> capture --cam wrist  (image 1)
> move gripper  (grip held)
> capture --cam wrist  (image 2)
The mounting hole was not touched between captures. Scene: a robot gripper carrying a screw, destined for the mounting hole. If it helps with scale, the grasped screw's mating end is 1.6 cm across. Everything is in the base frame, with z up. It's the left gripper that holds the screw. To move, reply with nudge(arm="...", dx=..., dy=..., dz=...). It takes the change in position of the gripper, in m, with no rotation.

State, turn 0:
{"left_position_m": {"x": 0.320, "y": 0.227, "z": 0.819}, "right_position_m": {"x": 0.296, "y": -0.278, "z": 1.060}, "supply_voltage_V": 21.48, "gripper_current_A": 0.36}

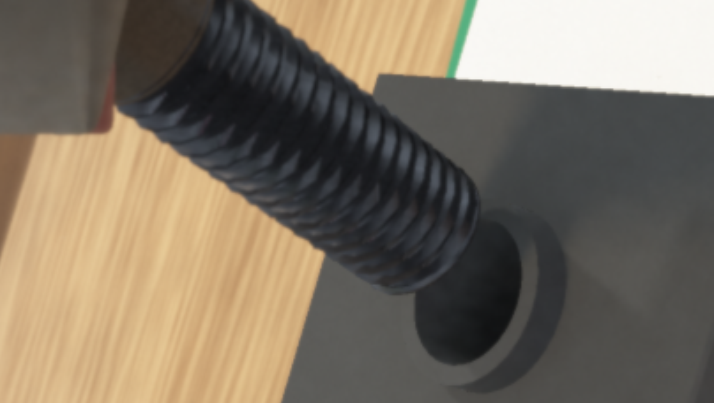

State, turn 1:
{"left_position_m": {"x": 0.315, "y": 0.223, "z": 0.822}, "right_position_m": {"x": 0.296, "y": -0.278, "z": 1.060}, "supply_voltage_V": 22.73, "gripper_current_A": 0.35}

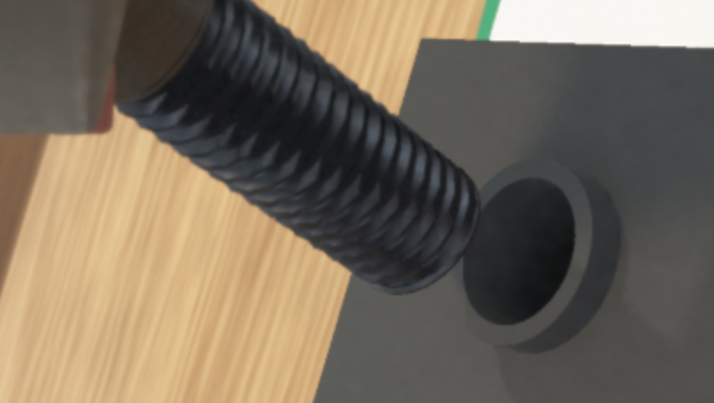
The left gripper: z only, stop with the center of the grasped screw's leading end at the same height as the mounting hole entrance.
nudge(arm="left", dx=0.000, dy=0.000, dz=-0.010)
